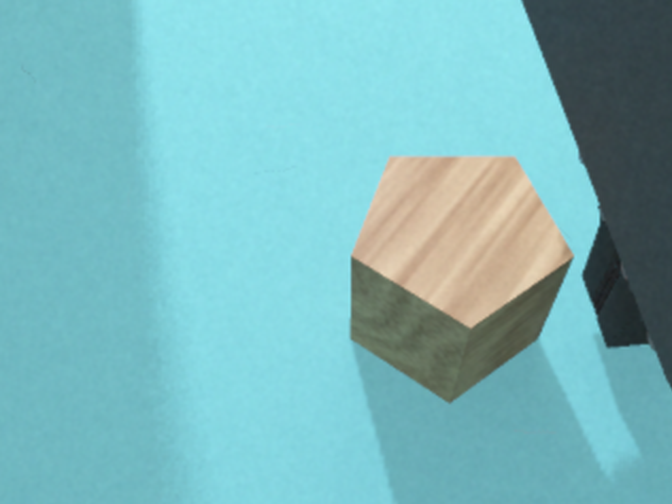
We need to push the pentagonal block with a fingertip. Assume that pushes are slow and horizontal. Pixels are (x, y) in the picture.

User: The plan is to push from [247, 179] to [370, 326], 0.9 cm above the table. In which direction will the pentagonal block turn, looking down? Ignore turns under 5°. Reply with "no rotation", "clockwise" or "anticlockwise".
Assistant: anticlockwise
